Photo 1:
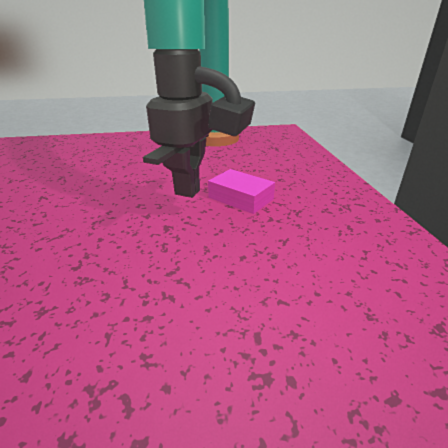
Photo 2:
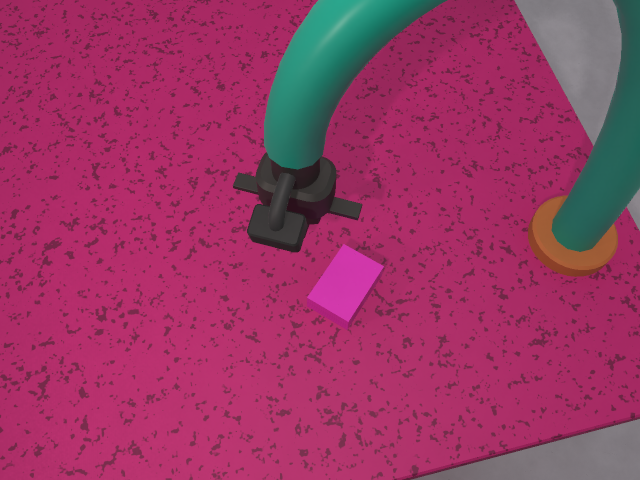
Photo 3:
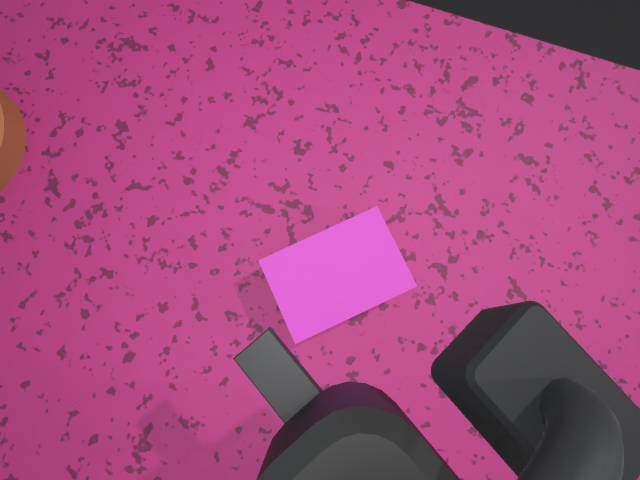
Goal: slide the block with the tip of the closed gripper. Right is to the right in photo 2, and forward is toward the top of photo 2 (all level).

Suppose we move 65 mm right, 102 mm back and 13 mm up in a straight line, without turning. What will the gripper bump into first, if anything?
Nothing
